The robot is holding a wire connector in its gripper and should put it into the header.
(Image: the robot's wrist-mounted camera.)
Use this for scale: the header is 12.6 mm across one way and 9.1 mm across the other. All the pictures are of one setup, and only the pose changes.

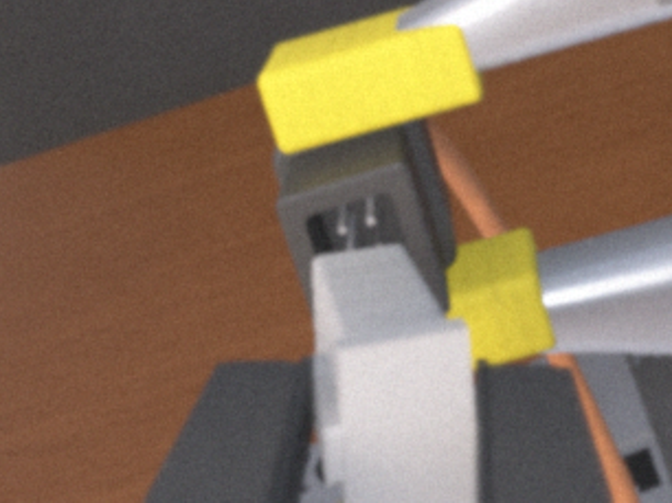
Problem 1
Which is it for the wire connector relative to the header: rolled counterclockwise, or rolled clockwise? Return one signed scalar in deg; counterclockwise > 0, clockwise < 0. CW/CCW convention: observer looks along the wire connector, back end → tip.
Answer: -14
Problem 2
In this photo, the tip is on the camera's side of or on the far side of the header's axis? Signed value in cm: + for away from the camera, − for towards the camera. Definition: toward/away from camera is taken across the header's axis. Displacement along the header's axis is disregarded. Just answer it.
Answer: -0.01
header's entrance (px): (364, 260)
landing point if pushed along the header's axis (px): (364, 259)

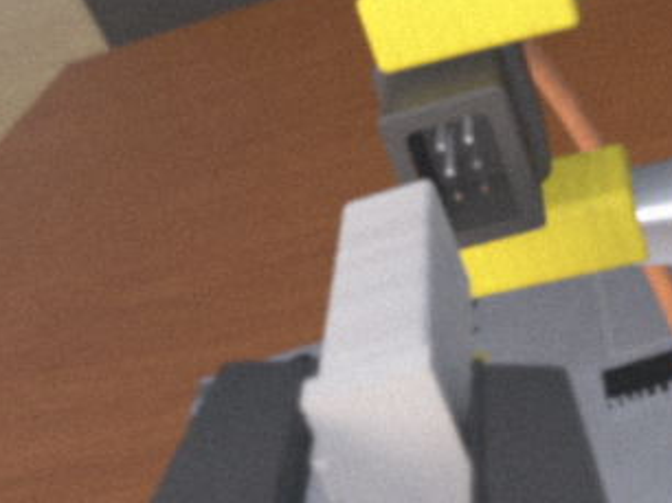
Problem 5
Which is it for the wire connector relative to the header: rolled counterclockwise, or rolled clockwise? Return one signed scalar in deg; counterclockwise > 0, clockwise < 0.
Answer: +1
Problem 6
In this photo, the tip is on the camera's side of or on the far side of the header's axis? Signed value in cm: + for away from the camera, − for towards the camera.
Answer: -0.04
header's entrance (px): (463, 176)
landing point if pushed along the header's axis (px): (415, 170)

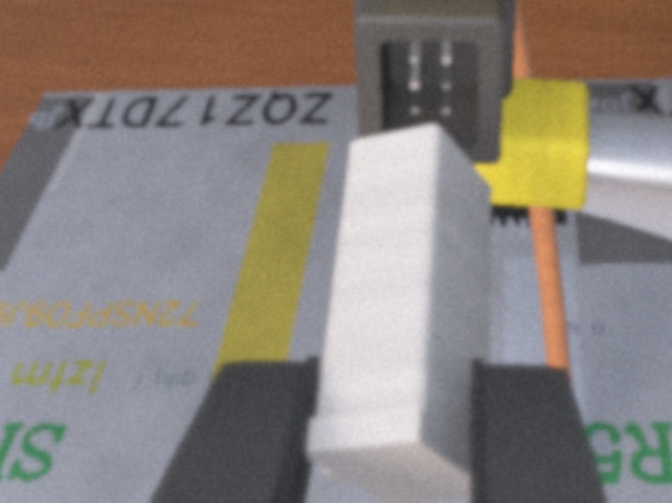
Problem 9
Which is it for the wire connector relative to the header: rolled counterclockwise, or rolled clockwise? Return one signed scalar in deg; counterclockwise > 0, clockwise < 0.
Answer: +24
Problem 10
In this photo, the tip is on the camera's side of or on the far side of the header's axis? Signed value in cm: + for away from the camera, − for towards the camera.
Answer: +0.15
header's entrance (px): (429, 96)
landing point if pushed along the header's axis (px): (427, 109)

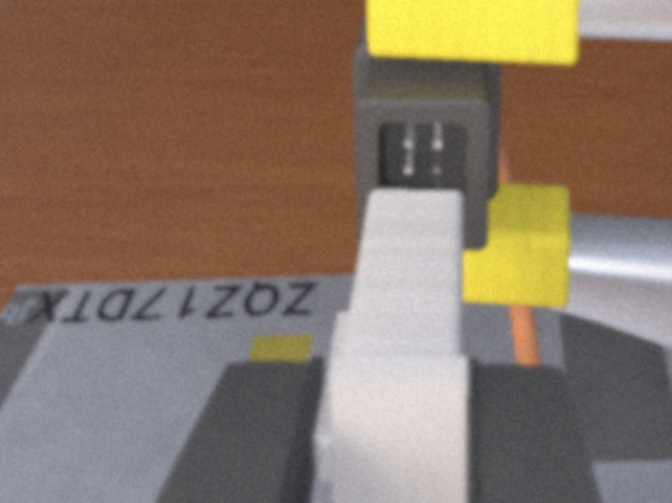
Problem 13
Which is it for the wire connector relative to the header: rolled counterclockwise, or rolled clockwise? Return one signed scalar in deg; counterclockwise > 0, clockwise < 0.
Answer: 0
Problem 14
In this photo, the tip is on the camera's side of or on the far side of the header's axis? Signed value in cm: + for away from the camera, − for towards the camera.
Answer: 0.00
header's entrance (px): (422, 178)
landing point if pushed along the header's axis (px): (422, 178)

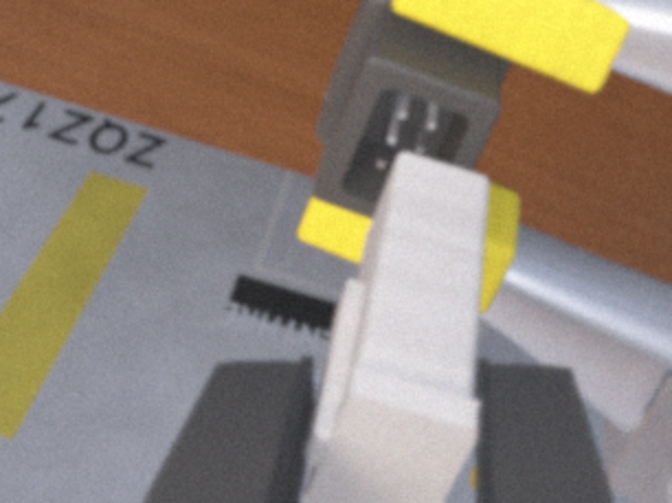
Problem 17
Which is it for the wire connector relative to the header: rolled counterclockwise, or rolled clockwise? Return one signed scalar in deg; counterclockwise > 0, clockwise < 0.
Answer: +3
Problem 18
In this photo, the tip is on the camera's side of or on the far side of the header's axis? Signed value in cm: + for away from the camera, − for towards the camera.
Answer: +0.09
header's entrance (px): (404, 154)
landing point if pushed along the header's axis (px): (430, 166)

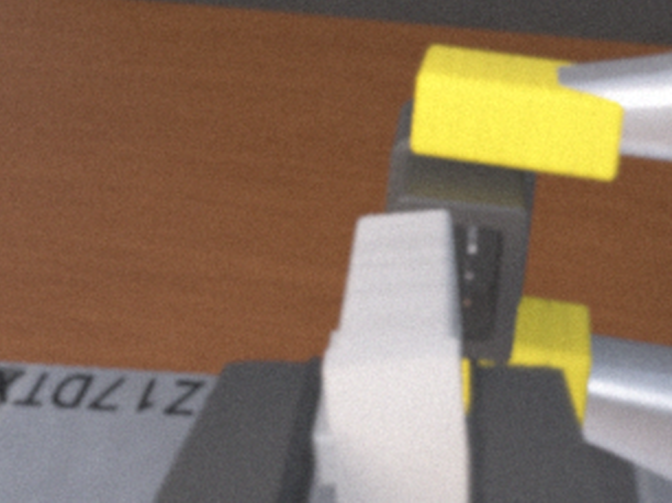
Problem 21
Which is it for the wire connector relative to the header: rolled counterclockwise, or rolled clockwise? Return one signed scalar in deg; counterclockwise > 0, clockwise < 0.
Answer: +11
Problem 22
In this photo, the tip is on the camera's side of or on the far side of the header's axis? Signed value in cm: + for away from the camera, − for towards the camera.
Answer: -0.68
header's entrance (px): (454, 282)
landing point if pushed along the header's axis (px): (416, 217)

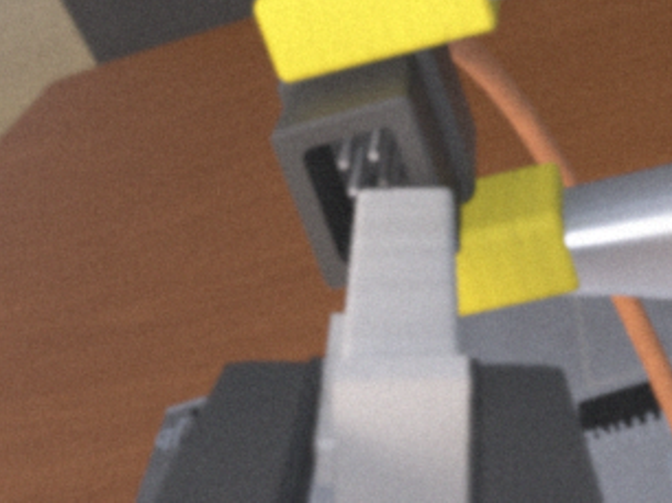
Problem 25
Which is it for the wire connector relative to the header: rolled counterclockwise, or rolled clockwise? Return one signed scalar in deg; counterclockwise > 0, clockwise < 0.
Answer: -18
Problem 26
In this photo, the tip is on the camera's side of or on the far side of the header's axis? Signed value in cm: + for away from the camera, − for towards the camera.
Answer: +0.24
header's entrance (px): (366, 196)
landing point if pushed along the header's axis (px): (407, 225)

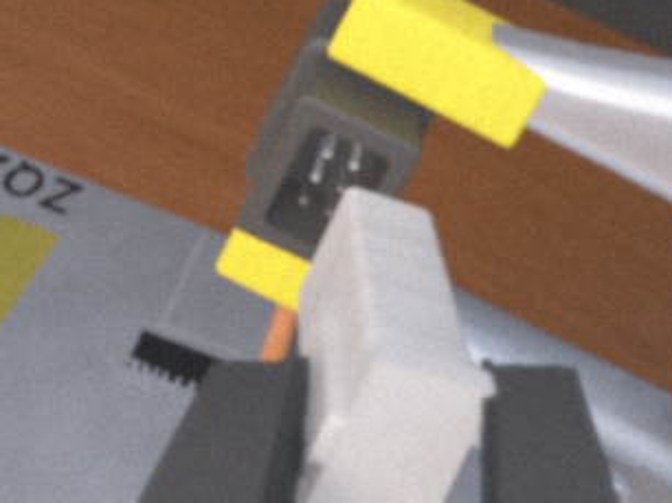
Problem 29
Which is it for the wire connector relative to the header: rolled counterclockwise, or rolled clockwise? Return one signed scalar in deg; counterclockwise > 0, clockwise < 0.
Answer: +2
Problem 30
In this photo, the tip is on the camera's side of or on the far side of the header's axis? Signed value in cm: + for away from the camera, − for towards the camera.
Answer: -0.17
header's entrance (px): (326, 192)
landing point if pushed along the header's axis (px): (375, 186)
